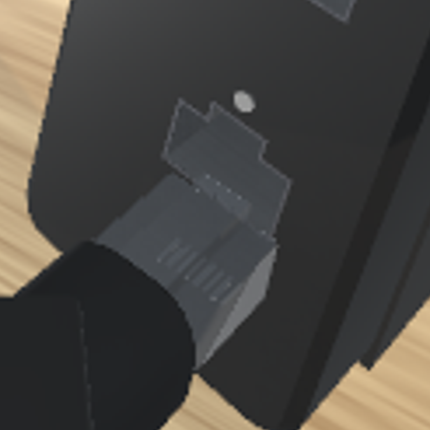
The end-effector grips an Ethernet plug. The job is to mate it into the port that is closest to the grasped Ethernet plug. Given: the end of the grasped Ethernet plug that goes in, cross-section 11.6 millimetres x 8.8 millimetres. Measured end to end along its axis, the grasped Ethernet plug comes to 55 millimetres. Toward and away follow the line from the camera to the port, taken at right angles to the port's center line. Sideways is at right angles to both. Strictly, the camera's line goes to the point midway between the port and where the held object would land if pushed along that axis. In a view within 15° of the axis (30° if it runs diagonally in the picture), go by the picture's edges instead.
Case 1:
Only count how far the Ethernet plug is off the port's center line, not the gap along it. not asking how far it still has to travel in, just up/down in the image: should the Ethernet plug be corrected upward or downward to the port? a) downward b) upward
b

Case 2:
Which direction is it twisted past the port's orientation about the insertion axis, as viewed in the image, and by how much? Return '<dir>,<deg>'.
counterclockwise,4

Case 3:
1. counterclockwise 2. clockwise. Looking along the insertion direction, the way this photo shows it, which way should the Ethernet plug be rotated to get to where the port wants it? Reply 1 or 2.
2

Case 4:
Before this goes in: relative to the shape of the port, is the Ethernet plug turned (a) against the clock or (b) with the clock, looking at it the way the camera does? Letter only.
a
